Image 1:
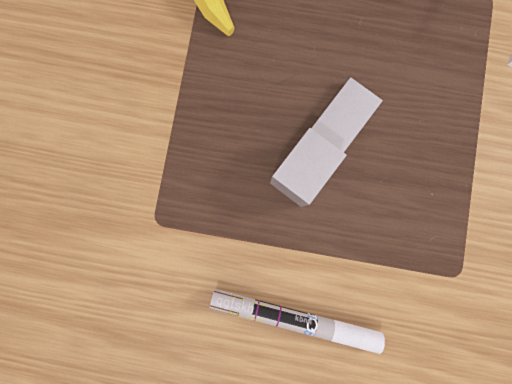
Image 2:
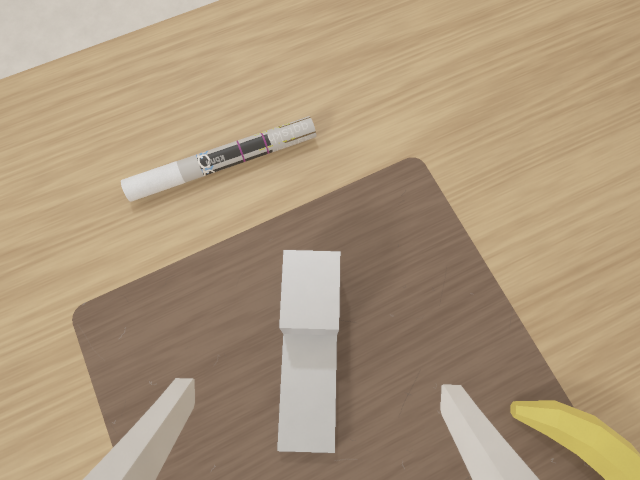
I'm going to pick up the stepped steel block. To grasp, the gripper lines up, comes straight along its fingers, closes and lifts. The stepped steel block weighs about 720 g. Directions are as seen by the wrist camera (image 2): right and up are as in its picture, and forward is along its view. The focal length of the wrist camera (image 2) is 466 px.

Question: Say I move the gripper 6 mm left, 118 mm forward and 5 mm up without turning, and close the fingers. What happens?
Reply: It's held firmly, and lifts cleanly.

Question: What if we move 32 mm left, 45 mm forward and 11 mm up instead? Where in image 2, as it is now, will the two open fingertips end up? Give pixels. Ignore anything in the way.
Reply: (147, 331) and (337, 335)

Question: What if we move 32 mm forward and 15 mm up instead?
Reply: (216, 326) and (419, 330)

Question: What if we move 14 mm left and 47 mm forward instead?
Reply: (192, 355) and (379, 359)

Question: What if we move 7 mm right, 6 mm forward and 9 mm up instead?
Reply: (220, 358) and (457, 364)

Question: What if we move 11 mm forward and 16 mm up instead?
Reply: (203, 335) and (432, 340)

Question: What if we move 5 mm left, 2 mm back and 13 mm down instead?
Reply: (176, 434) and (425, 440)

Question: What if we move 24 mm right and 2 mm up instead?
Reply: (268, 384) and (514, 390)
